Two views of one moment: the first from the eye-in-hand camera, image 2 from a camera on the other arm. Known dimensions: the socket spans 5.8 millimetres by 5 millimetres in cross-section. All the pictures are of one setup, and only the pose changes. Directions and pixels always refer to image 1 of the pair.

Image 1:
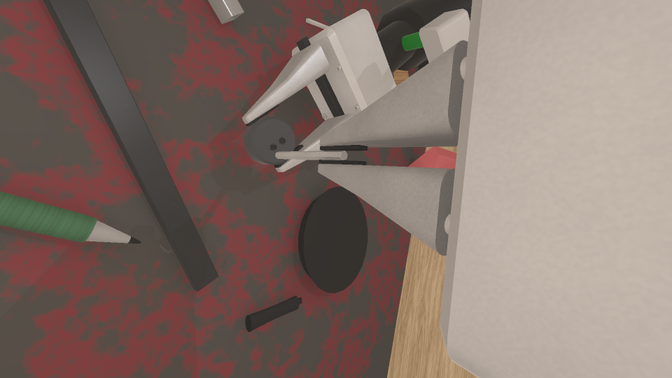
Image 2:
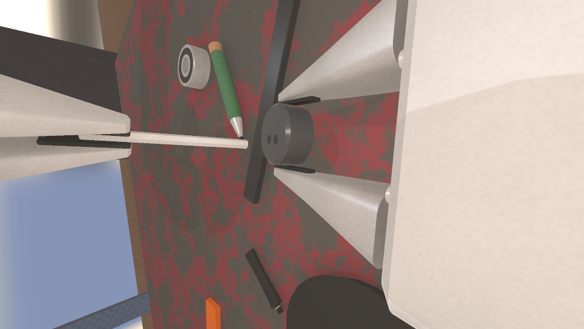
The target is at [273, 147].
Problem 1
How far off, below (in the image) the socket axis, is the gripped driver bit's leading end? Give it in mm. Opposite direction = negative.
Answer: +5.4
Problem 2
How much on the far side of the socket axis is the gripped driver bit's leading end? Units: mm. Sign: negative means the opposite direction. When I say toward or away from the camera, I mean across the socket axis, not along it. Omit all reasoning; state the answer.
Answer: -2.0
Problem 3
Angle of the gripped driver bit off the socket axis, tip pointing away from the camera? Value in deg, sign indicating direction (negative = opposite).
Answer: 0.0
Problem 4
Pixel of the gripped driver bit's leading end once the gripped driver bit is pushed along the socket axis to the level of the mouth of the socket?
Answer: [271, 155]
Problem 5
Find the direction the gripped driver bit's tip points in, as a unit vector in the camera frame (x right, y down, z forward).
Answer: [-0.61, -0.10, 0.79]

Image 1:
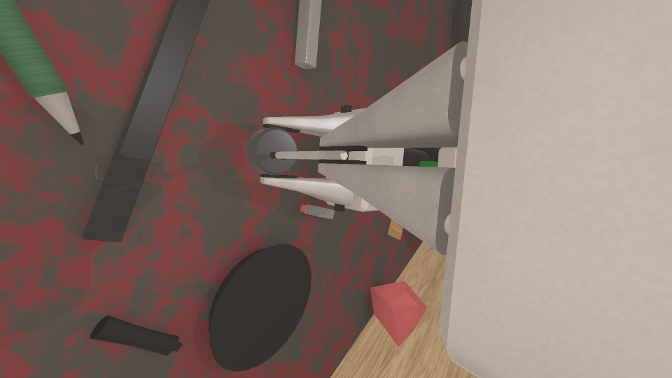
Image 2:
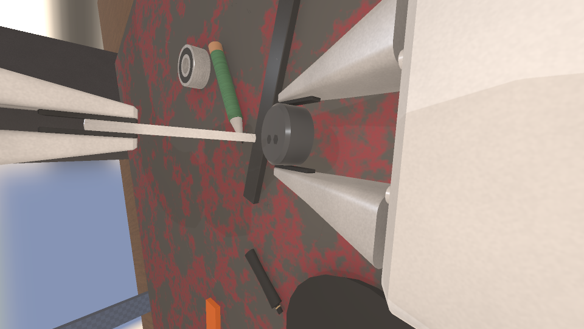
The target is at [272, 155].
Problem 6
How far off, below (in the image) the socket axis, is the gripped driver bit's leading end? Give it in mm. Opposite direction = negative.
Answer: 0.0
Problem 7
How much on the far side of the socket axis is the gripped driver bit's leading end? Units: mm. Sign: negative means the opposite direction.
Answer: 0.0
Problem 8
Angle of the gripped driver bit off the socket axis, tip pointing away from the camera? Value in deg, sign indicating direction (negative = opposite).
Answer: 0.0
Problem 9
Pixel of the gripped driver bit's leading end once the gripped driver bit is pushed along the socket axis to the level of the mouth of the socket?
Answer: [272, 155]
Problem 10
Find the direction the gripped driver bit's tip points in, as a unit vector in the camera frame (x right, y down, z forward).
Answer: [-0.61, -0.10, 0.79]

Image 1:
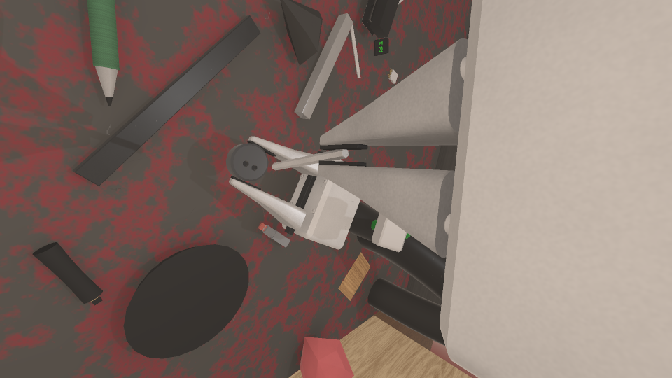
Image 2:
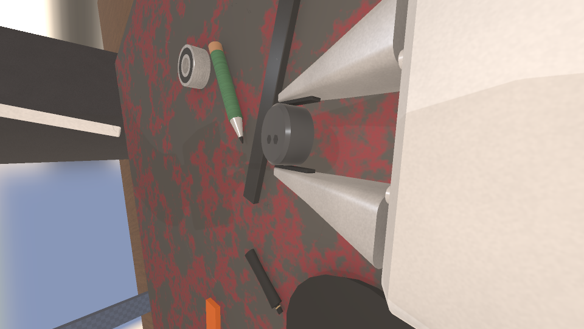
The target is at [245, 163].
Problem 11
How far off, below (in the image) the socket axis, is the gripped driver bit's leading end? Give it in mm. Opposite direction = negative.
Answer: +0.9
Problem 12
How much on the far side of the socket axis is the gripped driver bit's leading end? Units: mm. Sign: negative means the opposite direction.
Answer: -2.8
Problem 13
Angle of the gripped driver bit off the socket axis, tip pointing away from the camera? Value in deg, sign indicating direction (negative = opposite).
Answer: -3.5
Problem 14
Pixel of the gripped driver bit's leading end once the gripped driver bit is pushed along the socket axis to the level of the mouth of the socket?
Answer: [242, 164]
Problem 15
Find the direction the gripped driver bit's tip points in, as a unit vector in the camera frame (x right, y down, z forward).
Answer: [-0.64, 0.03, 0.77]

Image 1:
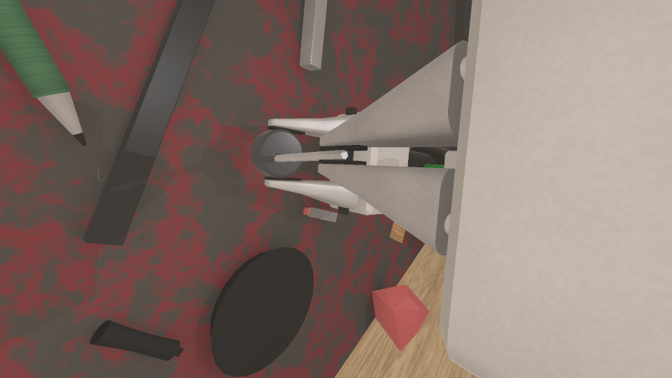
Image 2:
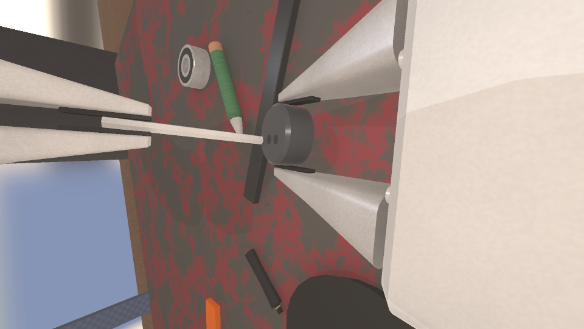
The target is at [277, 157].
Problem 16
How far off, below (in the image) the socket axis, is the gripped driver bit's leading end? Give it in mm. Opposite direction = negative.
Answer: +0.7
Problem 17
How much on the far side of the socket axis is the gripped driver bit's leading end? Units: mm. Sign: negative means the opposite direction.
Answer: -2.1
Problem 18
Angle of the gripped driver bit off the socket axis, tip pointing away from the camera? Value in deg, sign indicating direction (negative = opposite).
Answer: -0.8
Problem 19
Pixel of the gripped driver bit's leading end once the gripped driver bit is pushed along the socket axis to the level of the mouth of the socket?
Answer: [275, 158]
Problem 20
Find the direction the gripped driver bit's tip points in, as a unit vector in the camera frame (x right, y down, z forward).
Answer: [-0.62, -0.06, 0.78]

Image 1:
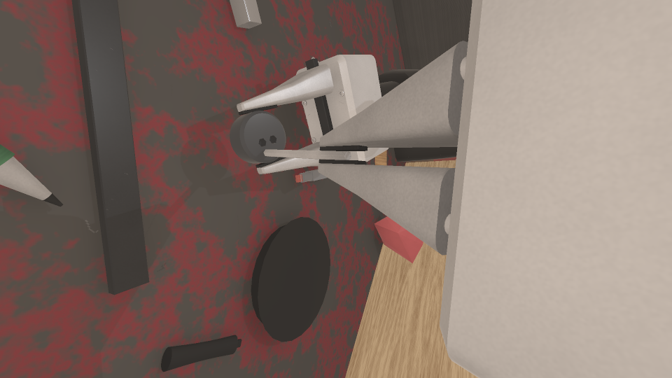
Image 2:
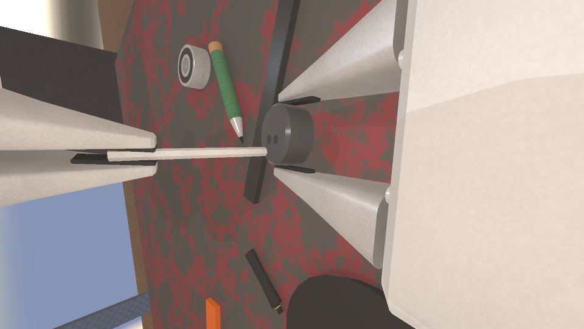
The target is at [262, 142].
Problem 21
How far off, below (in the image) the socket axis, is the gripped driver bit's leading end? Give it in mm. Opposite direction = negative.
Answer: +6.8
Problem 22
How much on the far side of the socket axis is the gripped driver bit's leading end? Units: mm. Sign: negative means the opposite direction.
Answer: +1.0
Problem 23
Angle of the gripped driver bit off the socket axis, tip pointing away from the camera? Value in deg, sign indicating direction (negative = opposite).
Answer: -0.7
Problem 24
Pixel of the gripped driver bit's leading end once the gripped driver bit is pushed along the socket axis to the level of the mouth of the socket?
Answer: [265, 153]
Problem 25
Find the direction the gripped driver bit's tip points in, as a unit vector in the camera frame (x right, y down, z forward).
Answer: [-0.72, -0.11, 0.68]

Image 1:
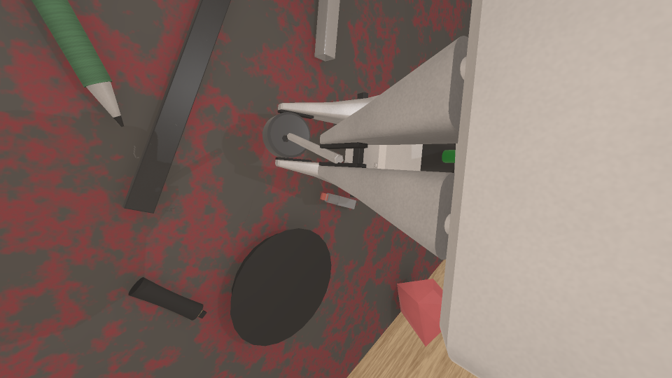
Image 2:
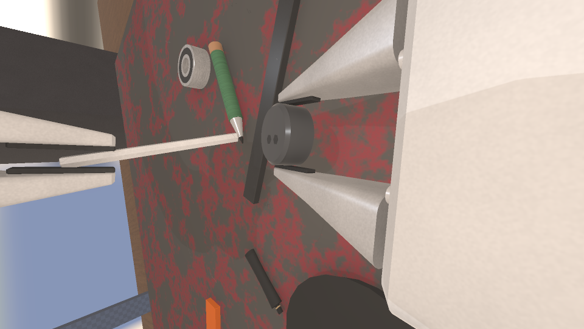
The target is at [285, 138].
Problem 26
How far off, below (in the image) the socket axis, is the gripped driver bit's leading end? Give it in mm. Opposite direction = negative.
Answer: -0.7
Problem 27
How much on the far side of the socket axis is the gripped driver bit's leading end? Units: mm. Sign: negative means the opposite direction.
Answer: -2.5
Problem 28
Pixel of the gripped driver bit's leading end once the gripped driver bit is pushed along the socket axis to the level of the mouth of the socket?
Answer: [282, 138]
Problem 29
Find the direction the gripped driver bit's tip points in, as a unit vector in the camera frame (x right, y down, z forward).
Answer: [-0.46, -0.31, 0.83]
